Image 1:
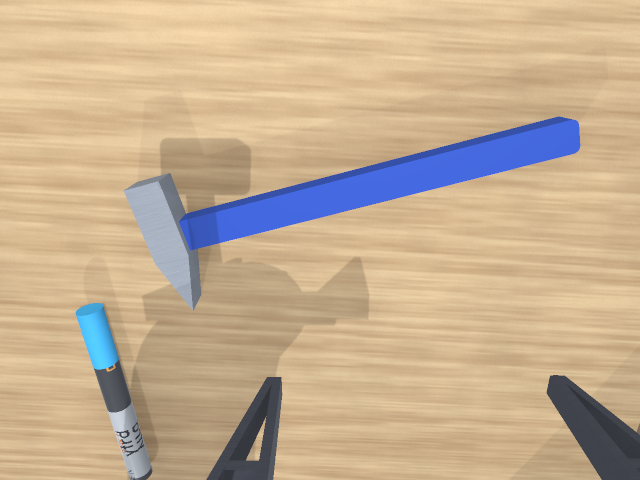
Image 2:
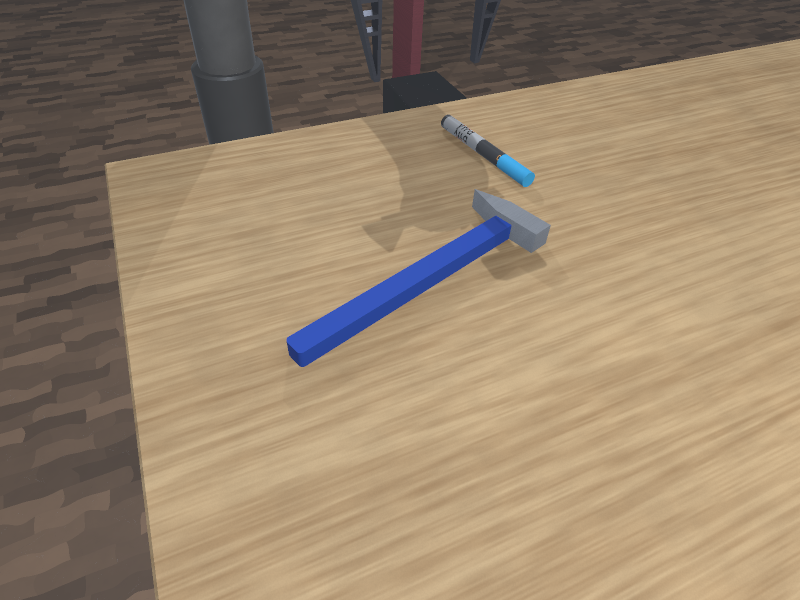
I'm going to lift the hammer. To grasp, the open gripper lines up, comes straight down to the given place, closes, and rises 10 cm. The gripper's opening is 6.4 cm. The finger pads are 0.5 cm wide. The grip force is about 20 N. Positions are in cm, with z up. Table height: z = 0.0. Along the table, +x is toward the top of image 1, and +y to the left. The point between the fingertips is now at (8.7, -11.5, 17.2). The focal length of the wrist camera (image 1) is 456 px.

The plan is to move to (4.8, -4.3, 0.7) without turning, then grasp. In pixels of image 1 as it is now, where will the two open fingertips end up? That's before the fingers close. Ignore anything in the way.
(185, 259) and (291, 258)

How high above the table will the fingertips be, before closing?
0.7 cm

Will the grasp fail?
Yes.

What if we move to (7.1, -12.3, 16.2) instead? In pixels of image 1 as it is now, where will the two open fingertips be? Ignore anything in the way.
(315, 406) and (548, 405)
